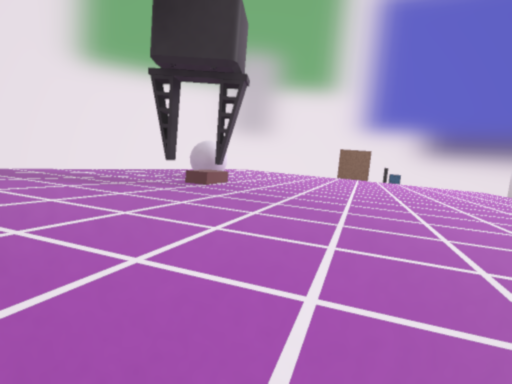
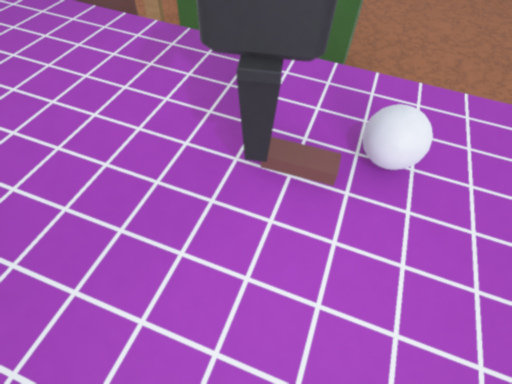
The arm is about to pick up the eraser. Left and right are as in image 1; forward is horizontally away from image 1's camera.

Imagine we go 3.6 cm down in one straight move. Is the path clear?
No
